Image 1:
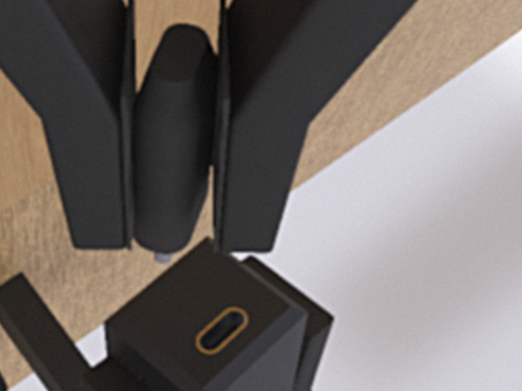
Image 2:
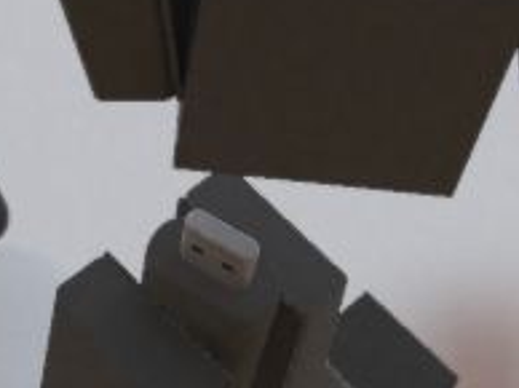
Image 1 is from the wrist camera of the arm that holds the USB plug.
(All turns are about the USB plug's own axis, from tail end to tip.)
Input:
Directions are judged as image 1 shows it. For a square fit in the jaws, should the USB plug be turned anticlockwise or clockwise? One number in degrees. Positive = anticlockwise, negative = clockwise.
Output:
16.7
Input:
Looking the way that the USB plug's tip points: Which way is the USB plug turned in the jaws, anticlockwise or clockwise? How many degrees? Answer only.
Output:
clockwise, 16.7 deg
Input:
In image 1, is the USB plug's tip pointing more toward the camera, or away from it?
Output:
away
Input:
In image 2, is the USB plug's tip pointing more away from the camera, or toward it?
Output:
toward
